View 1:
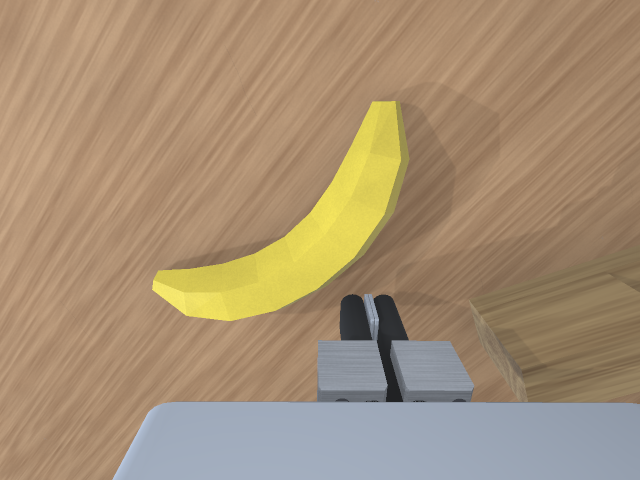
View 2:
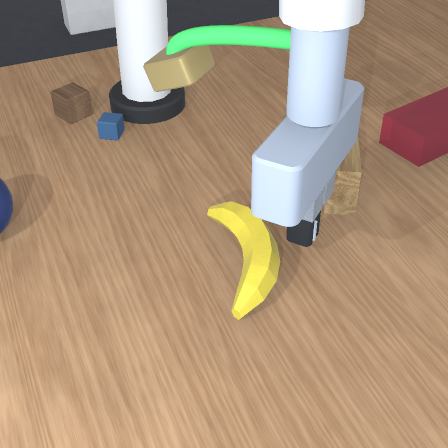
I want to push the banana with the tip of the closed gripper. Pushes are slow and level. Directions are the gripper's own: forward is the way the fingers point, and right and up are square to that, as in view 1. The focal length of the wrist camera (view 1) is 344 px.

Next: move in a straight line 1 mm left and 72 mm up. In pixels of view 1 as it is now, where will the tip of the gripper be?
(374, 164)

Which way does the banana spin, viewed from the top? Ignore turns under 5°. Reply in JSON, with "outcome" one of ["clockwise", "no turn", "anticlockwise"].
{"outcome": "anticlockwise"}

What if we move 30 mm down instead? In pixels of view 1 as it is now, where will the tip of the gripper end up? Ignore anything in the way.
(362, 364)

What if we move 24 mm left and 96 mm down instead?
(314, 451)

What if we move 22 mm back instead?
(373, 345)
